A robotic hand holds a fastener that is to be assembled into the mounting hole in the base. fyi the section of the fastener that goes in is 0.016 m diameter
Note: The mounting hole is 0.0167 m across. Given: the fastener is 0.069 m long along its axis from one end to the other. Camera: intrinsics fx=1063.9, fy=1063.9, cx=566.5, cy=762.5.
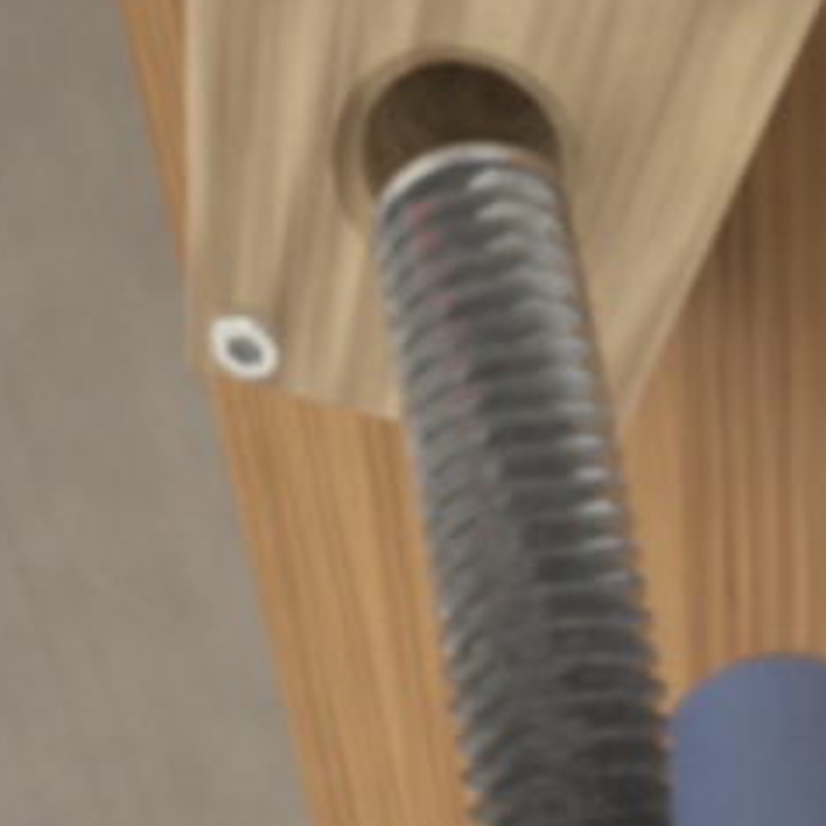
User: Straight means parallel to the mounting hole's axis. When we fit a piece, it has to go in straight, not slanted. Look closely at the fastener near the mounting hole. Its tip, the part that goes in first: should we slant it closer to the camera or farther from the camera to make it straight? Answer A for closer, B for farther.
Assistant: B

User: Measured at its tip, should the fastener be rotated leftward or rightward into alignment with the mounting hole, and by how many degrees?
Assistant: Rightward, 15.9°

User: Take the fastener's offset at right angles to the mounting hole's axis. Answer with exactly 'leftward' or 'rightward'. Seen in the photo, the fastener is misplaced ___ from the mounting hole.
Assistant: rightward

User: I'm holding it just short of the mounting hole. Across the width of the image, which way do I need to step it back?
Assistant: To the left.

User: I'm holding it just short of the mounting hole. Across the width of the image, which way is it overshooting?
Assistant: To the right.
